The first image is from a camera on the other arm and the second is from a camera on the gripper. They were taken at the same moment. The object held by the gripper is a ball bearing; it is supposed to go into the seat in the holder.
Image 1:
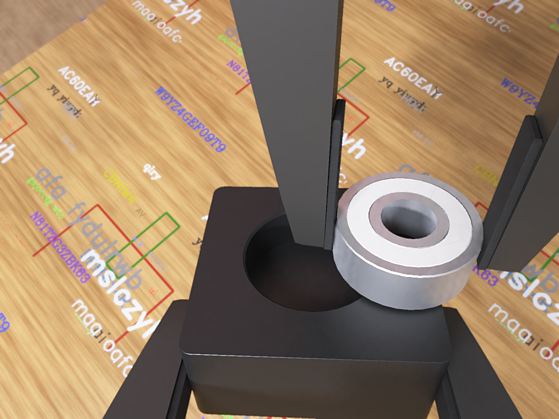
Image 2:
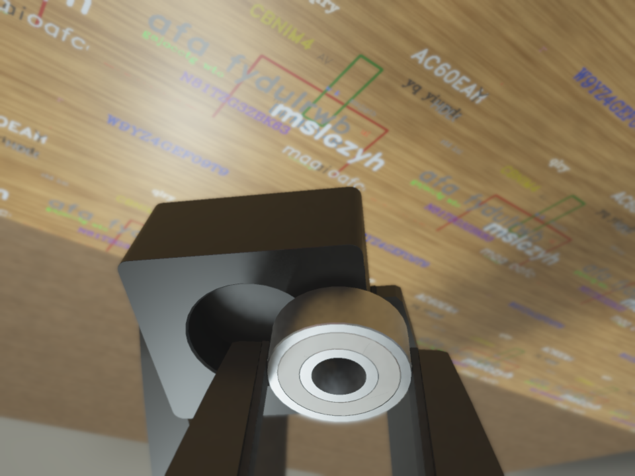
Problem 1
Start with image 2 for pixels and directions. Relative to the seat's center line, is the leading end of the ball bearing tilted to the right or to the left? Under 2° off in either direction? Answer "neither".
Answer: neither
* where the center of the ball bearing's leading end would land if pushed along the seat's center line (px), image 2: (339, 334)
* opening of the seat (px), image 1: (311, 254)
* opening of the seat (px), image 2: (253, 338)
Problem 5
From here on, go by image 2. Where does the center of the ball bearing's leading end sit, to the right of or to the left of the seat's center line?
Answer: right
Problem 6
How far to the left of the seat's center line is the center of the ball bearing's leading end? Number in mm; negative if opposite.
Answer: -21.0
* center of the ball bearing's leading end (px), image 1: (400, 252)
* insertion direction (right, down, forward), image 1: [0.03, 0.73, 0.68]
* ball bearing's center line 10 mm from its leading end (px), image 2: (338, 370)
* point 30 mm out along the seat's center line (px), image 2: (231, 439)
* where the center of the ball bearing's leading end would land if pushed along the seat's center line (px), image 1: (399, 256)
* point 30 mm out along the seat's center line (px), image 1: (314, 157)
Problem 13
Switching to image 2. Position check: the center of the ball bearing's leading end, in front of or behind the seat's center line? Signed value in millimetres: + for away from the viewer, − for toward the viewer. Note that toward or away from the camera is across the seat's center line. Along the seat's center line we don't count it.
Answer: -5.1
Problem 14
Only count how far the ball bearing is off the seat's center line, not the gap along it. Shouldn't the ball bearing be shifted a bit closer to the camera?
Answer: No
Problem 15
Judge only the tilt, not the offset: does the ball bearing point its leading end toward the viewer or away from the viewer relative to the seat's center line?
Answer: toward
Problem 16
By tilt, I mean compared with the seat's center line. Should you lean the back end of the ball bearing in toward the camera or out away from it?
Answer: toward
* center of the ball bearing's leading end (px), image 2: (339, 338)
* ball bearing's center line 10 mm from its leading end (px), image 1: (407, 224)
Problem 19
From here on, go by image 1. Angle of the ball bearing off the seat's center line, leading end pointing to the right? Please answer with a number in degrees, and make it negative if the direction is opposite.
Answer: -0.6
